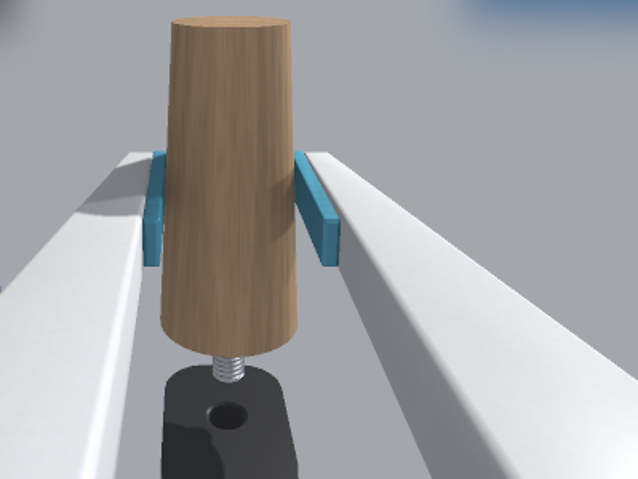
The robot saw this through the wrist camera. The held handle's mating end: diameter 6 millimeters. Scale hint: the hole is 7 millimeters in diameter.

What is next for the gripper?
It's lined up and straight, so guide it straight in.
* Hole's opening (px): (227, 415)
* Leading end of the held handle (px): (228, 373)
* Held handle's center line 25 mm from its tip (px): (229, 246)
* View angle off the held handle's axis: 56°
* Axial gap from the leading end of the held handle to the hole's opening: 8.5 mm
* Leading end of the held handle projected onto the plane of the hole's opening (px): (227, 414)
